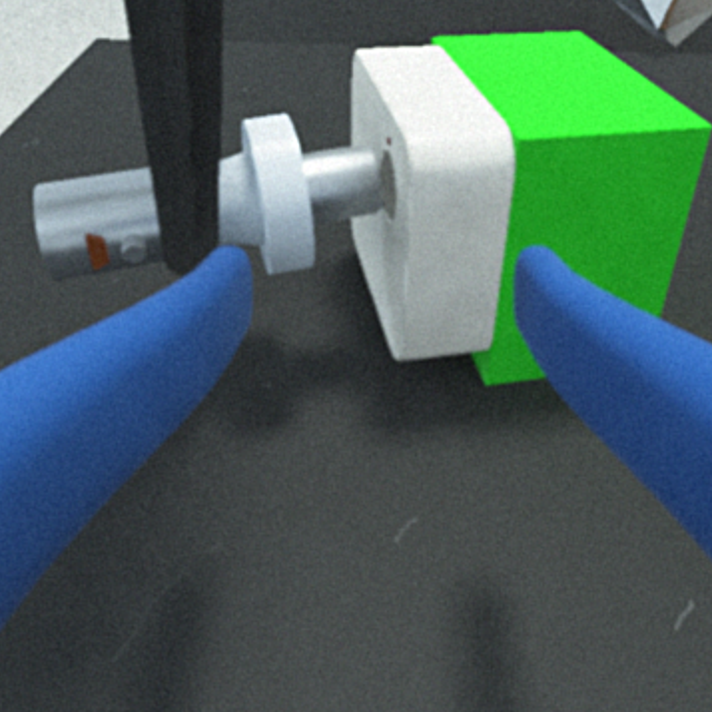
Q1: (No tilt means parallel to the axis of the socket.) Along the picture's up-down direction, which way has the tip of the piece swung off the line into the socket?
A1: Upward
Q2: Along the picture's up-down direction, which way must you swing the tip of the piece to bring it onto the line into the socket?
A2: Downward
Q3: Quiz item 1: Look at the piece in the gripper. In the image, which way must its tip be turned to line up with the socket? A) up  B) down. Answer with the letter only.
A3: B
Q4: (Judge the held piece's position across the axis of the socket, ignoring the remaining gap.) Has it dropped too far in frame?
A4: No
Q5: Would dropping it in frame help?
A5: Yes
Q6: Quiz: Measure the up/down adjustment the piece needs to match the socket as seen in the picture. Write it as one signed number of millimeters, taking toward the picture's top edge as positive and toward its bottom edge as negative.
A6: -1.9 mm
